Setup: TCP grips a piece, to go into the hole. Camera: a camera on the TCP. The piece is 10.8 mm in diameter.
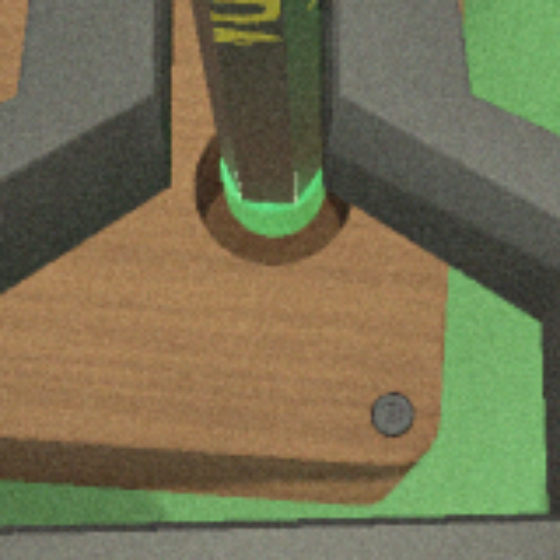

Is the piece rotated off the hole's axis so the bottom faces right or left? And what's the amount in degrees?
Right, 2°
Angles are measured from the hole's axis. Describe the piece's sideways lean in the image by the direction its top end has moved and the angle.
Left, 2°
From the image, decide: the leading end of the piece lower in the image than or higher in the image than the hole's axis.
Lower
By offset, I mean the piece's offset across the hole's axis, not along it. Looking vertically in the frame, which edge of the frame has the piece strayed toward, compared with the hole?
The bottom edge
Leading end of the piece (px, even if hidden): (275, 190)
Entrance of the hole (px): (274, 185)
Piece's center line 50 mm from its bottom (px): (262, 46)
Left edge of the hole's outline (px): (193, 184)
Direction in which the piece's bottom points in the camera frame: [-0.05, 0.32, 0.94]
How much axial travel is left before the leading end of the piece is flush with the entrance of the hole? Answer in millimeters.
Can't tell exactly from nearly end-on: roughly 0 to 20 mm. A look from the side would help.
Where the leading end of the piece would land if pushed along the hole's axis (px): (273, 213)
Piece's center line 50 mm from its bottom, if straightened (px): (284, 48)
